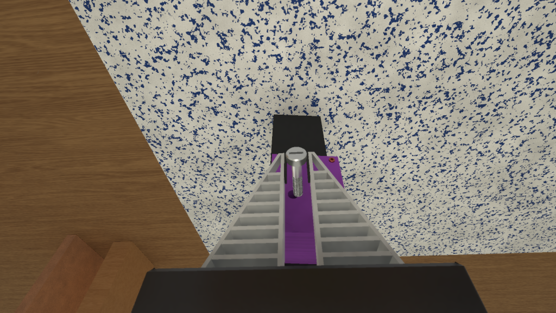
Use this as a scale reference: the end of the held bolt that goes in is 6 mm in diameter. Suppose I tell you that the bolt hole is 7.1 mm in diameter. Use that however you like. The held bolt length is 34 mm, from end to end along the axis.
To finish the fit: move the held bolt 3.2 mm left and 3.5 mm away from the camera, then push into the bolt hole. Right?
No. Swing the held bolt's rear end 6 degrees right, pivoting on its leading end. Then make that move, and guide it straight in.
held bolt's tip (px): [298, 193]
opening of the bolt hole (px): [293, 194]
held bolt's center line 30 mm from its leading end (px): [296, 158]
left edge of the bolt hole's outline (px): [287, 193]
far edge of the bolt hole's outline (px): [293, 190]
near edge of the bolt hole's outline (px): [292, 198]
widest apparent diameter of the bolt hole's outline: 11 px
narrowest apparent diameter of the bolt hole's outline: 8 px
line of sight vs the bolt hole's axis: 39 degrees
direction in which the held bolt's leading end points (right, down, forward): [0.07, 0.74, 0.67]
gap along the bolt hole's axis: 5.7 mm
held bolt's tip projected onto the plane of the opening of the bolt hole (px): [297, 199]
